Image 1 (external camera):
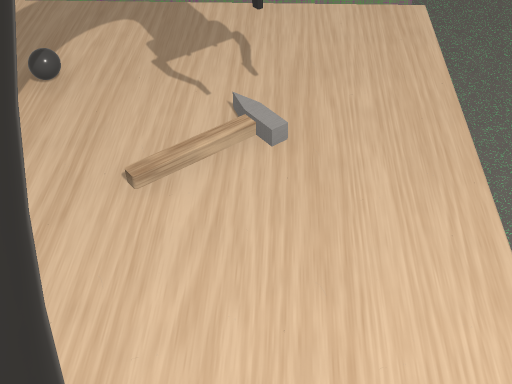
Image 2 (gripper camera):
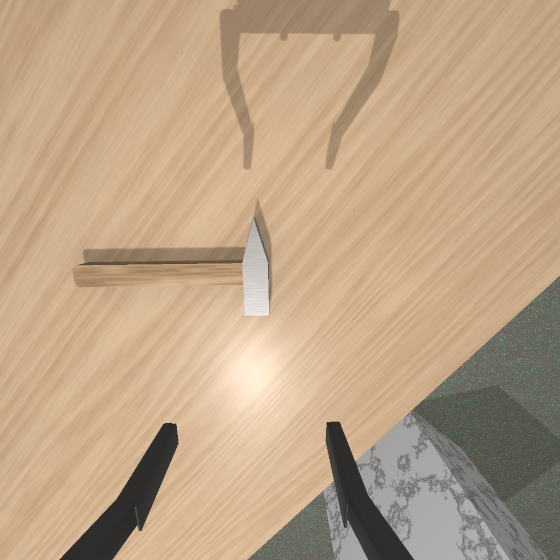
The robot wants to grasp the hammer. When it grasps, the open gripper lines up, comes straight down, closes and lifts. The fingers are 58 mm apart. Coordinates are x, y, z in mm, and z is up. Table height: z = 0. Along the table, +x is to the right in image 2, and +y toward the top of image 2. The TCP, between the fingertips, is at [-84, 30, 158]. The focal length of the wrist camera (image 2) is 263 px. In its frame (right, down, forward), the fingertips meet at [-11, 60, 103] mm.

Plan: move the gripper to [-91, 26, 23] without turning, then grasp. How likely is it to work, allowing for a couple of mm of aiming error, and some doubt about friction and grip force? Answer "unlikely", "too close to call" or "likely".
too close to call

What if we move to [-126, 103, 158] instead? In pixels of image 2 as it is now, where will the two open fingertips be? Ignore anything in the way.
[27, 247] and [208, 247]
